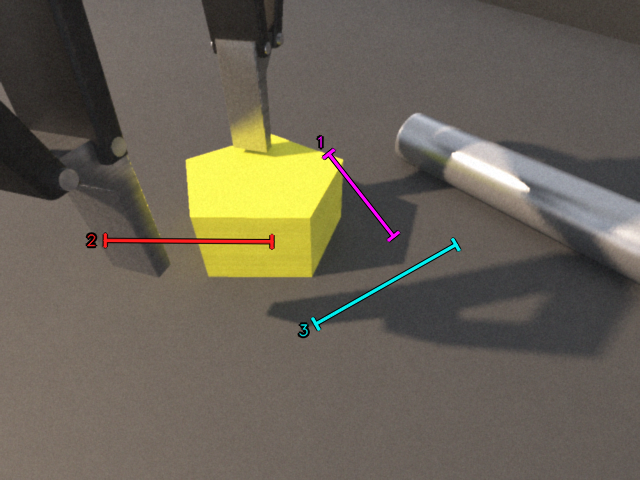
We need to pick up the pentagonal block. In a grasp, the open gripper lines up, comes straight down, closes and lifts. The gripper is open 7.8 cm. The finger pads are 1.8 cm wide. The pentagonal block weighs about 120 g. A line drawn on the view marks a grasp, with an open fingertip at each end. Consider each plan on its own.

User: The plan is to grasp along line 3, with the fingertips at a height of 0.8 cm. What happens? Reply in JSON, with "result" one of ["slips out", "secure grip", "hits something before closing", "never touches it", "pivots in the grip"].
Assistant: {"result": "never touches it"}

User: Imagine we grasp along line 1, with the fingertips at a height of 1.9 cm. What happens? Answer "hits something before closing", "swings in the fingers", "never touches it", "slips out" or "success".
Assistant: slips out

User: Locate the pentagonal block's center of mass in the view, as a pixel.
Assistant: [265, 204]
